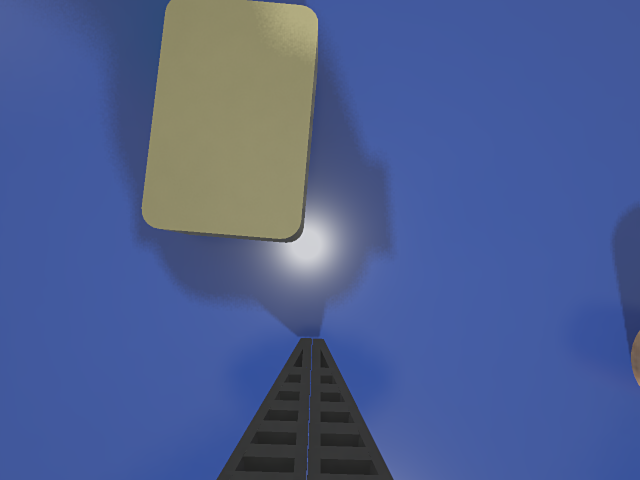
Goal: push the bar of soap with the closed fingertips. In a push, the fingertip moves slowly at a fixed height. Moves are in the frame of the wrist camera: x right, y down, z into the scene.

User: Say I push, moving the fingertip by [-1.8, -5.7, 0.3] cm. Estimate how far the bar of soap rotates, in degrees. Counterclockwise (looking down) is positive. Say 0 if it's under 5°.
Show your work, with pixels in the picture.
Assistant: The push goes from [311, 348] to [268, 204].
In the picture, it goes mostly up.
The center of mass is at [240, 128]. Projected to the push's height, it's at [243, 133].
The push's line passes through the center of mass.
Pushing up, through the center of mass, slides it with almost no turn.
Answer: 0
